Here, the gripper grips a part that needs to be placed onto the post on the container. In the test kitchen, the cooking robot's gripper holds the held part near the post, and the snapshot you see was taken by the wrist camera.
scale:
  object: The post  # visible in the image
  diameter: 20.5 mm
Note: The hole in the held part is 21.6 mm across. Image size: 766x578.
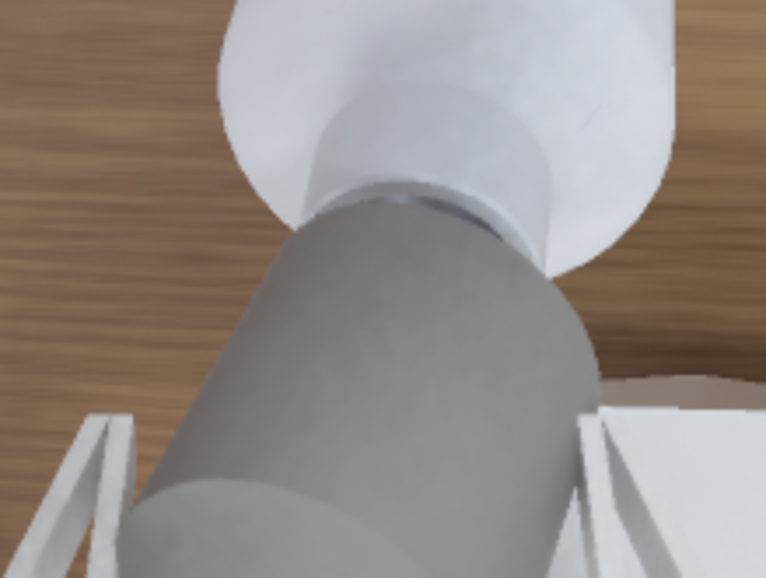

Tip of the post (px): x=416, y=276
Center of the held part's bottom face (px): x=429, y=345
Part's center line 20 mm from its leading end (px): x=332, y=566
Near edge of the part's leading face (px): x=449, y=211
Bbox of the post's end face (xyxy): [297, 180, 538, 368]
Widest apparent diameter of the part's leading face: 361 px
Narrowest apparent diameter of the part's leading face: 250 px
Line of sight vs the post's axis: 45°
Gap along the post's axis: 10 mm
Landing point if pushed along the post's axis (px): x=443, y=247
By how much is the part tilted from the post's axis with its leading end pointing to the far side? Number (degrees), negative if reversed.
0
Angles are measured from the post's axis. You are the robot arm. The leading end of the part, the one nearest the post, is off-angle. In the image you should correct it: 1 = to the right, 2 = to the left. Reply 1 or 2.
2
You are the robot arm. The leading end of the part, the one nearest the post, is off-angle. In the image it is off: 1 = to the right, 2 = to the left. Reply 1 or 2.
1
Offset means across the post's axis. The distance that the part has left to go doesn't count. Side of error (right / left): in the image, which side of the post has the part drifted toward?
Right
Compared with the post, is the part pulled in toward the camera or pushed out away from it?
Pulled in
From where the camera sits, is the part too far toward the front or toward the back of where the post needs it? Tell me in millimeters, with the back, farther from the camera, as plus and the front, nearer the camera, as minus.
-4 mm
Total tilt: 12°
